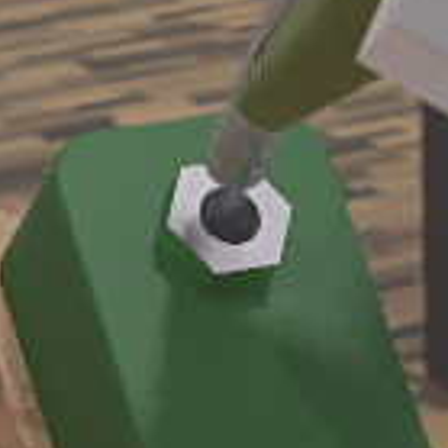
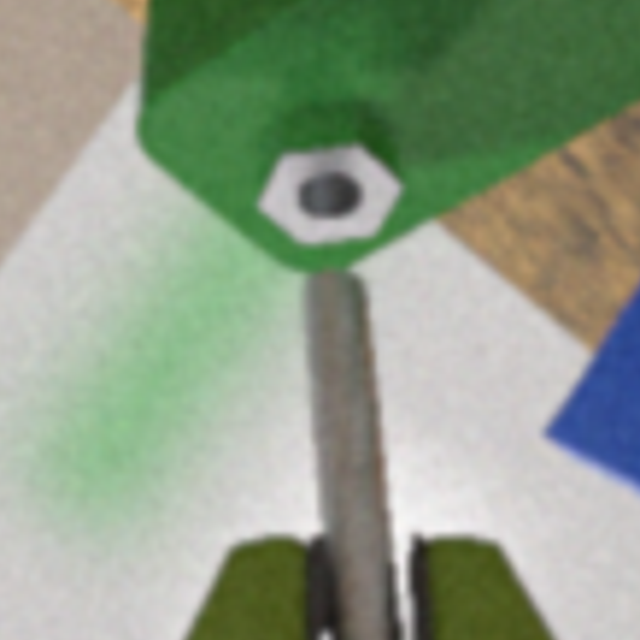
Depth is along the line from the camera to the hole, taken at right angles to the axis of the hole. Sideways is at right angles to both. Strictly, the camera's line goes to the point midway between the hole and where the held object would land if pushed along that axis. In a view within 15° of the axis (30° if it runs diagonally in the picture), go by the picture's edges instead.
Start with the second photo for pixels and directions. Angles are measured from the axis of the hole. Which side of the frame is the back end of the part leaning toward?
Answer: Right

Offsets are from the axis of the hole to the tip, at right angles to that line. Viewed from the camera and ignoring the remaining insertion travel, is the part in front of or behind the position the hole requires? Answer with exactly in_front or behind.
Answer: behind

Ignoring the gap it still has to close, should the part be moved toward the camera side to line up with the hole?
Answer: Yes

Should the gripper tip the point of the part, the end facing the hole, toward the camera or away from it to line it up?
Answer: Away from it

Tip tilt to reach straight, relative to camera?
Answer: 5° away from the camera.
